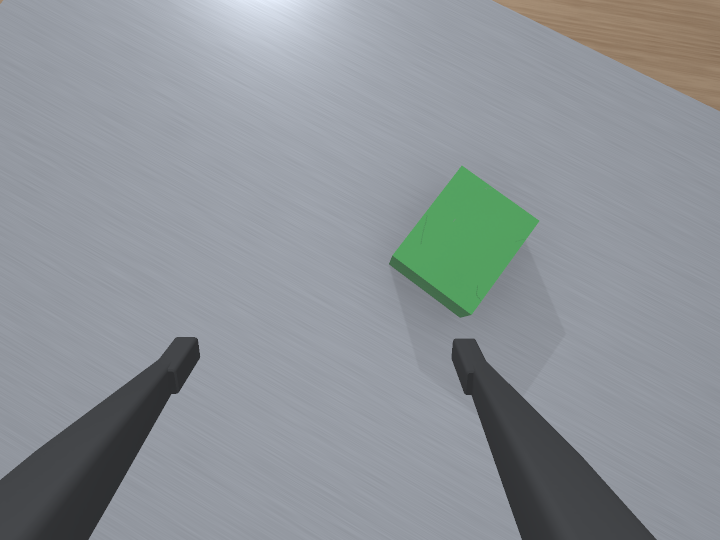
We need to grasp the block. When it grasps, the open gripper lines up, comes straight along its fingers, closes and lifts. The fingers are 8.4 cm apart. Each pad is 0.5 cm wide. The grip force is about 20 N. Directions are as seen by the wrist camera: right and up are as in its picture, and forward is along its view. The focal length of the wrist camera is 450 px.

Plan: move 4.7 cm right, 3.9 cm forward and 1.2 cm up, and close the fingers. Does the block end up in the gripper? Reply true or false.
false
